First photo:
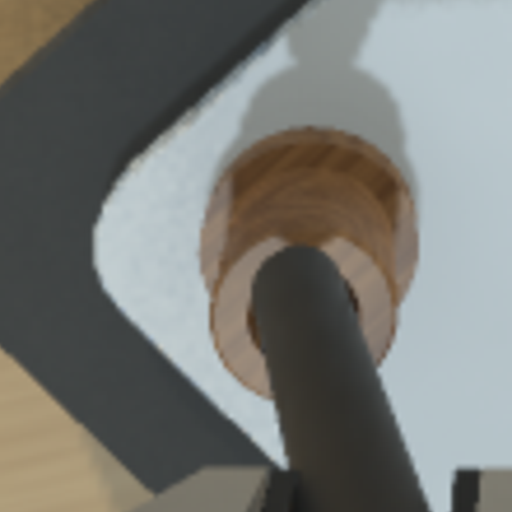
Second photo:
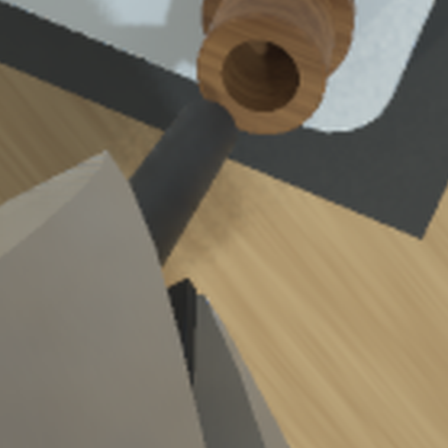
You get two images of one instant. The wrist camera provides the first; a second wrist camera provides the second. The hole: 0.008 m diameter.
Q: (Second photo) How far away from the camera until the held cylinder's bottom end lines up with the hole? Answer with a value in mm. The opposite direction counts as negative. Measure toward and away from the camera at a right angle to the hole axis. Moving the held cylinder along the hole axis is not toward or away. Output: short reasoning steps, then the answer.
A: The second photo: tip at (206, 130), hole at (260, 76)
The first photo: tip at (296, 289), hole at (304, 317)
Let g be the gap along the axis, d the offset away from the second photo's camera, and s the offset to the right in the second photo
s ≈ -3.3 mm
In the second photo it looks 6.3 mm out along the axis: 0.47 g + 0.88 d + 0.03 s = 6.3
In the first photo it looks -1.7 mm out along the axis: 0.39 g - 0.59 d + 0.71 s = -1.7
Solving: g = 7.0 mm, d = 3.5 mm
Answer: -3.5
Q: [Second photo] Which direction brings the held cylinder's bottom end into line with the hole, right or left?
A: right
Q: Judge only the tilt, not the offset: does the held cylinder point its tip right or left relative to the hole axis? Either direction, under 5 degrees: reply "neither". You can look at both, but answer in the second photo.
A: right
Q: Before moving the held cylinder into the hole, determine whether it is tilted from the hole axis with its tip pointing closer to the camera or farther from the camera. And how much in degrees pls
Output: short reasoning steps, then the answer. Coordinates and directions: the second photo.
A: If it were straight, the held cylinder would be seen about 31° from end-on
It's seen about 26° from end-on
Its back end leans 31 - 26 = 5° closer to the camera, so its tip points farther from the camera
Answer: 5 degrees farther
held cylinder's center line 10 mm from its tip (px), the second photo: (177, 174)
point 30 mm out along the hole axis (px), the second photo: (203, 263)
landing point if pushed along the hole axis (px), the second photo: (219, 95)
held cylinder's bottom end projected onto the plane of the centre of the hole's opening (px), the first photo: (300, 250)
